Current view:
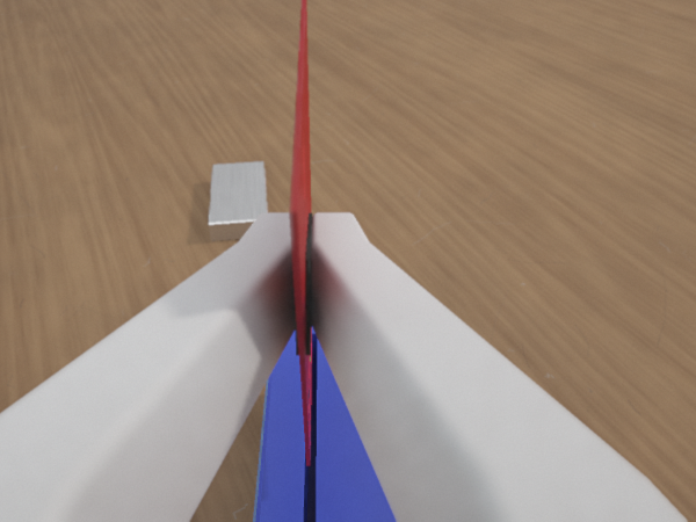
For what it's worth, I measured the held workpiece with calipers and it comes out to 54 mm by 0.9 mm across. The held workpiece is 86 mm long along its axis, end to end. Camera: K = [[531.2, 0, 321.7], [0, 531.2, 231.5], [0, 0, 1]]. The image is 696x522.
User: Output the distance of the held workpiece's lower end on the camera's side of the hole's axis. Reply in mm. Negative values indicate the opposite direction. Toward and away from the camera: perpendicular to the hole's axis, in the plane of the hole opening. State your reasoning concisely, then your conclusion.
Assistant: Tip at (310, 360), hole at (311, 413)
Gap along the axis ≈ 13.9 mm
Pushed straight in, it lands at (310, 391)
Its miss has a component of 22.9 px away from the camera
Scale that way ≈ 3.17 px/mm
Offset = 22.9 / 3.17 = 7.2 mm
So: -7.2

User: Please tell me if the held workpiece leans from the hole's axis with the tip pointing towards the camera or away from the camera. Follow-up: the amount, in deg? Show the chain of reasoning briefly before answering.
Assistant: If it were straight, the held workpiece would be seen about 37° from end-on
It's seen about 28° from end-on
Its back end leans 37 - 28 = 9° towards the camera, so its tip points away from the camera
So: 9° away

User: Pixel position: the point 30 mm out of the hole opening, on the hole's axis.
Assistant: (309, 343)

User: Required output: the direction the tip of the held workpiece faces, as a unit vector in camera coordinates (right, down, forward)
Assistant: [0.00, 0.66, 0.75]

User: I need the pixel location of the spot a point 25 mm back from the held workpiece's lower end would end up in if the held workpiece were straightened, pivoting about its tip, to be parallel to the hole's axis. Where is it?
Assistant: (308, 294)
